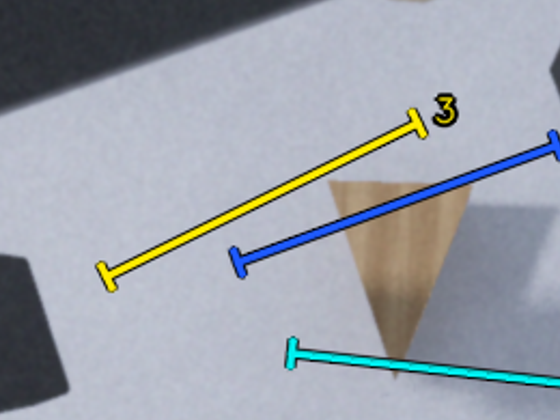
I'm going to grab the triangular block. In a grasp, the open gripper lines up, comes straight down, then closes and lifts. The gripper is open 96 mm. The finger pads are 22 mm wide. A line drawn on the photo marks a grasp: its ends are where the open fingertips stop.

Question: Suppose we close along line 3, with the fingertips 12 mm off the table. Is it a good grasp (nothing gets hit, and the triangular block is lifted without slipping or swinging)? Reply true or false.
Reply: false
